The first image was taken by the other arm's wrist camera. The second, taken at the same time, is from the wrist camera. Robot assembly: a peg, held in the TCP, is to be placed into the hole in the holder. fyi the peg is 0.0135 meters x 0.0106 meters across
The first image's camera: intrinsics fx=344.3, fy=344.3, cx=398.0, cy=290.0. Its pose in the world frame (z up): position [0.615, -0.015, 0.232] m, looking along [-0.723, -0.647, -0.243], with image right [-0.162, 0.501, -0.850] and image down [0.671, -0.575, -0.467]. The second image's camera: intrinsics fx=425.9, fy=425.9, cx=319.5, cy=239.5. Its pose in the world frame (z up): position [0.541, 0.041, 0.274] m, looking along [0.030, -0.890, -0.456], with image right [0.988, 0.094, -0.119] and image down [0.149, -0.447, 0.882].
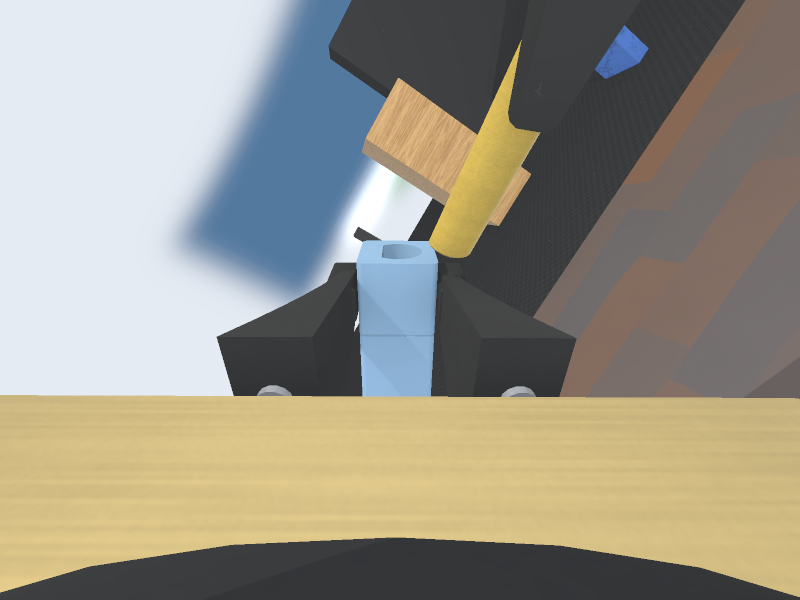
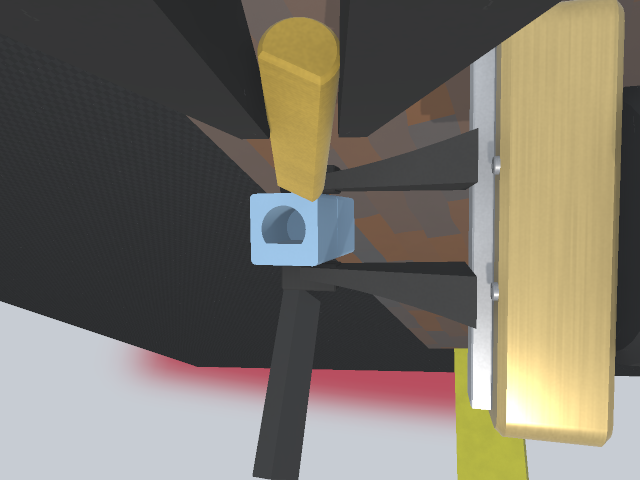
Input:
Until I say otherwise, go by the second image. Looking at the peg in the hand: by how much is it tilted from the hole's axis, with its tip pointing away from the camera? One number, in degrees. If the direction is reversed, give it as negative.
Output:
19
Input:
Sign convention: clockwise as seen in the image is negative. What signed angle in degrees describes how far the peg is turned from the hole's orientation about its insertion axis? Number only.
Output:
-24
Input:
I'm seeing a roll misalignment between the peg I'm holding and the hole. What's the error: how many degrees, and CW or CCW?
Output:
24° CW
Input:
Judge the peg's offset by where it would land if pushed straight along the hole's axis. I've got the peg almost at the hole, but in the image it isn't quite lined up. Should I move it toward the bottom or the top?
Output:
bottom
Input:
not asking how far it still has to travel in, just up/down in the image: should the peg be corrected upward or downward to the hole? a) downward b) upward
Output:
a
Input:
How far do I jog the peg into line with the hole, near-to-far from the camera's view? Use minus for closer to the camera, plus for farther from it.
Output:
+7.0 mm
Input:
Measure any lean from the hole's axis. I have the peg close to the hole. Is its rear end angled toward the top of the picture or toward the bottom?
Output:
Top
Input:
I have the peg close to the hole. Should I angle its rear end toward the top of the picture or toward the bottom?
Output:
Bottom
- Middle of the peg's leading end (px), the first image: [446, 243]
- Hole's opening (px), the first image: [397, 251]
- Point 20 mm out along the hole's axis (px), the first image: [397, 180]
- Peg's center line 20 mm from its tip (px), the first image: [480, 176]
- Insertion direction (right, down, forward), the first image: [-0.01, 0.91, 0.41]
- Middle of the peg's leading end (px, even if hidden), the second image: [301, 183]
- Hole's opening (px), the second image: [283, 229]
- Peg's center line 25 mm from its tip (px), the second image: [300, 144]
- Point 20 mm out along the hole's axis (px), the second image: [253, 232]
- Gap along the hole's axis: 4.7 mm
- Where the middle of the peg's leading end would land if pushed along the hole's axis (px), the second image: [306, 184]
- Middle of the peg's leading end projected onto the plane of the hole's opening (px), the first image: [445, 259]
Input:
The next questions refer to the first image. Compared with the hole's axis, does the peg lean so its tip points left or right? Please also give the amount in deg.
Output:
18 degrees left
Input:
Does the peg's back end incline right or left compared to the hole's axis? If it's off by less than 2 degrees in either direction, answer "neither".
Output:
Right
